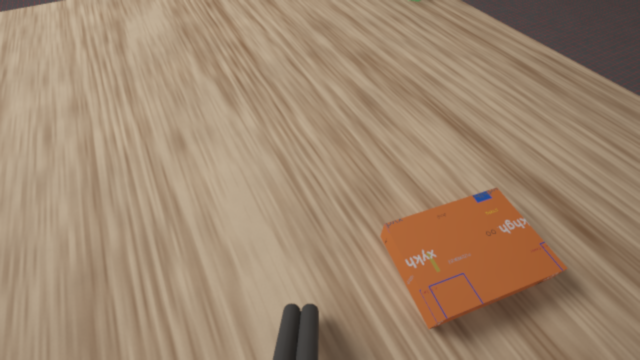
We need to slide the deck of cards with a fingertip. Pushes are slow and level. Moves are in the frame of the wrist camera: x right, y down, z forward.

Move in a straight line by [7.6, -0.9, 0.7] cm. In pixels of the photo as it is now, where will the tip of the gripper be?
[432, 292]

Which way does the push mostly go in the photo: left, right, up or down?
right

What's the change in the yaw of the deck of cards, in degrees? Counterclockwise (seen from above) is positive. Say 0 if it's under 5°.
11

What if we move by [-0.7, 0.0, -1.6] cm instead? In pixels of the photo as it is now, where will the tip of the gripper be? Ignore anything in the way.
[284, 326]

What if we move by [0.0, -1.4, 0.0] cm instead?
[301, 288]
